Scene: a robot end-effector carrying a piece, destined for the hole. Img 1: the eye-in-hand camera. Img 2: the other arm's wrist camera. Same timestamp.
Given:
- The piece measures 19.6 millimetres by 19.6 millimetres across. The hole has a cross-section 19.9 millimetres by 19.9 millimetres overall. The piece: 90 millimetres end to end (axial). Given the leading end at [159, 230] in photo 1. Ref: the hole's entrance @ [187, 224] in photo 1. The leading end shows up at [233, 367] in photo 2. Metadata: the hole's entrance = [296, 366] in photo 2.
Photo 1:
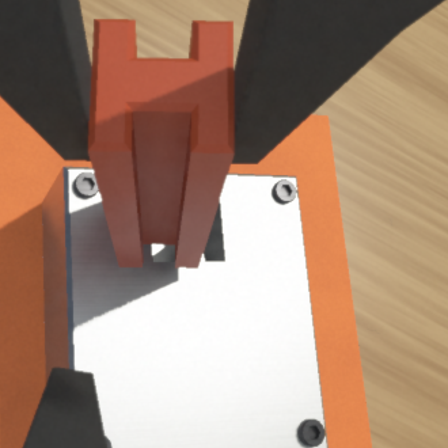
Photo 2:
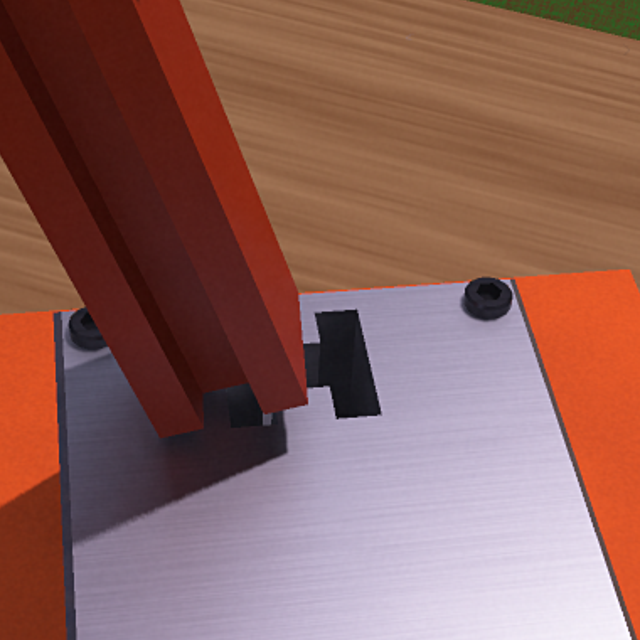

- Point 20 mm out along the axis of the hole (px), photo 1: [216, 203]
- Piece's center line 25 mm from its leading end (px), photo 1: [160, 204]
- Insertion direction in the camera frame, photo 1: [-0.30, 0.28, 0.91]
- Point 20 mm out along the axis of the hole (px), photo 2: [302, 257]
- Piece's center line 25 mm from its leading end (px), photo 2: [171, 238]
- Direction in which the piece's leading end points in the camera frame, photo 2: [0.23, 0.65, 0.73]
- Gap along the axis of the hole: 3 mm
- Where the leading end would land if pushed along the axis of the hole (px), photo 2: [233, 385]
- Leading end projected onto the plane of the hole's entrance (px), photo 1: [155, 233]
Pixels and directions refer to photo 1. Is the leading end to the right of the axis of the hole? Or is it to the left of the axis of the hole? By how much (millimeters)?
9 mm left
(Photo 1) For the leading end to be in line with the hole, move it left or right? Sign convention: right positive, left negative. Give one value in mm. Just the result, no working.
9
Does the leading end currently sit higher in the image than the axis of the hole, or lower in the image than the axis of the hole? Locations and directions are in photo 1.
Lower
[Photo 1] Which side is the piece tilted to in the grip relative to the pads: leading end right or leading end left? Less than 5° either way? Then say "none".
none
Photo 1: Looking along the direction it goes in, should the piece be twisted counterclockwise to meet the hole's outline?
Yes.
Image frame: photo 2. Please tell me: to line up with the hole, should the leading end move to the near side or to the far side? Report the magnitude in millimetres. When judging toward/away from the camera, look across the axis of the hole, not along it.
4 mm to the far side
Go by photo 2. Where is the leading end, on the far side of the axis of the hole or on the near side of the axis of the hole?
Near side
